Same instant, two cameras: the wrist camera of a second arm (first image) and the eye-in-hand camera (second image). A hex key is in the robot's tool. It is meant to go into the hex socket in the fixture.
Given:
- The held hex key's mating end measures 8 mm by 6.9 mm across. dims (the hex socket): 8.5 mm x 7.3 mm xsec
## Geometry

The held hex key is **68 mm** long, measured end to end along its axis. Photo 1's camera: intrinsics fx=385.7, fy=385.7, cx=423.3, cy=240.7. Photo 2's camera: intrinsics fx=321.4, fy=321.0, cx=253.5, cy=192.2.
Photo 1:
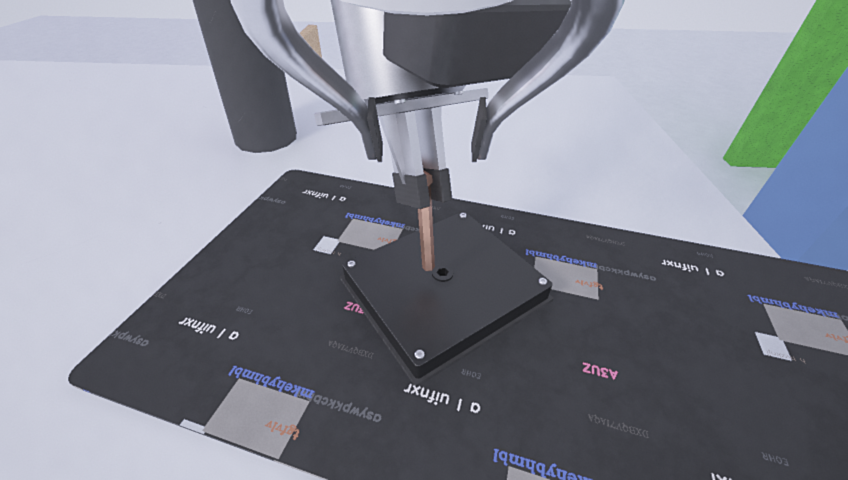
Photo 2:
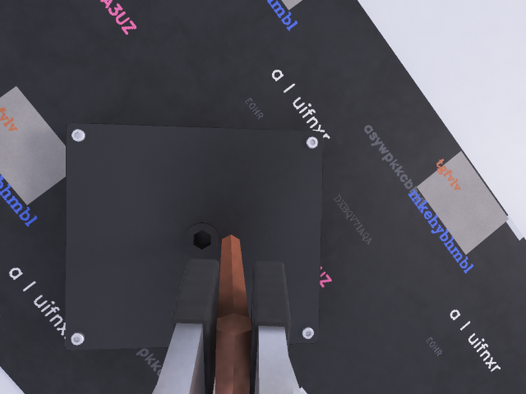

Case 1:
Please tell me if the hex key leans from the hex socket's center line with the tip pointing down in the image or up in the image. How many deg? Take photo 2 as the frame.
7 deg up

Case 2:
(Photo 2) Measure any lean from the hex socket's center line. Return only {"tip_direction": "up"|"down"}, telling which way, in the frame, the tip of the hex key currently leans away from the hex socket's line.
{"tip_direction": "up"}

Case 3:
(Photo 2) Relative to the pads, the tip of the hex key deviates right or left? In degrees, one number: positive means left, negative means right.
4

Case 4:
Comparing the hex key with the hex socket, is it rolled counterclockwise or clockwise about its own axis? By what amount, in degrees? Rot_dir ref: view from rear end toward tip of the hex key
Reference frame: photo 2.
1 deg clockwise
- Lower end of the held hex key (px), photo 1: [428, 267]
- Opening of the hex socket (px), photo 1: [442, 272]
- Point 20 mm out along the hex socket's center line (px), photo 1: [443, 250]
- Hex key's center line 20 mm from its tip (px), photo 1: [427, 242]
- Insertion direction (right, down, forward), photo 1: [-0.01, 0.74, 0.67]
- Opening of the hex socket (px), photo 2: [202, 239]
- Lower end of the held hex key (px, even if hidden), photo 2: [230, 243]
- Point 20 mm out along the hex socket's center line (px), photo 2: [198, 249]
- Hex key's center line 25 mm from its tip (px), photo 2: [231, 268]
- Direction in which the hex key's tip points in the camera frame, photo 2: [-0.08, -0.16, 0.98]
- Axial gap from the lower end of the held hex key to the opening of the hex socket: 11.3 mm
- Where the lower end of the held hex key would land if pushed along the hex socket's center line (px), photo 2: [230, 239]
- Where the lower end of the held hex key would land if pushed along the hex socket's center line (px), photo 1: [428, 279]
